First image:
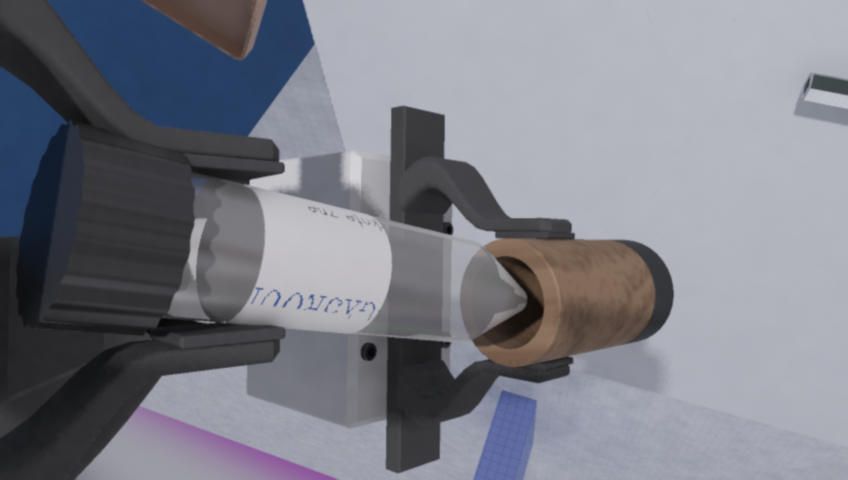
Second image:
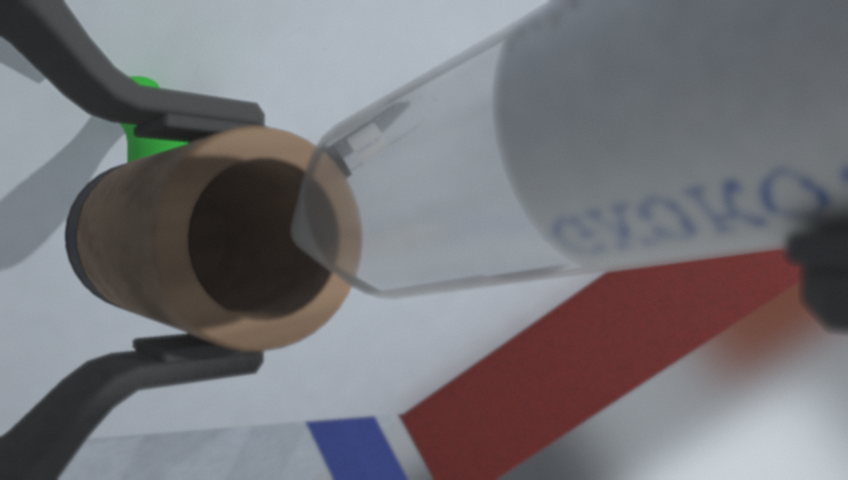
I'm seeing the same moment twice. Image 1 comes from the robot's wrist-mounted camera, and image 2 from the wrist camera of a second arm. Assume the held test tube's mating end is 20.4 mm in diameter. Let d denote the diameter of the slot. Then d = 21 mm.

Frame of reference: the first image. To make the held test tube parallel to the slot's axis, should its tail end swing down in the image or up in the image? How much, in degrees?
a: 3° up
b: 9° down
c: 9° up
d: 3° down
b
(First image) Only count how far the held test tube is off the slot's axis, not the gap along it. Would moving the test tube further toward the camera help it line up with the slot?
No
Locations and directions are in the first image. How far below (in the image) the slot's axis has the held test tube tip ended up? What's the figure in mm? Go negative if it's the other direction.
-0.3
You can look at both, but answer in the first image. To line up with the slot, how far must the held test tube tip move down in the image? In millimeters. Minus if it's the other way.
0.3
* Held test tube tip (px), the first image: (517, 300)
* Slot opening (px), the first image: (505, 302)
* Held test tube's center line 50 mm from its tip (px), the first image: (331, 269)
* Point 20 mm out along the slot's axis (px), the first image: (443, 308)
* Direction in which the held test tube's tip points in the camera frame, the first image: [0.72, 0.16, 0.68]
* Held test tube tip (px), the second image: (309, 231)
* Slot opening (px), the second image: (269, 239)
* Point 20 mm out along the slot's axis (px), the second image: (353, 240)
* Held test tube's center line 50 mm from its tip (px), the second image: (641, 119)
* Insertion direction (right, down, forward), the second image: [-0.62, -0.01, 0.78]
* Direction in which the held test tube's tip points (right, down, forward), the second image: [-0.61, 0.15, 0.78]
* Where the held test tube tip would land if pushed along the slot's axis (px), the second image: (302, 231)
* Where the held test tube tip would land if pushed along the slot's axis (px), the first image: (522, 299)
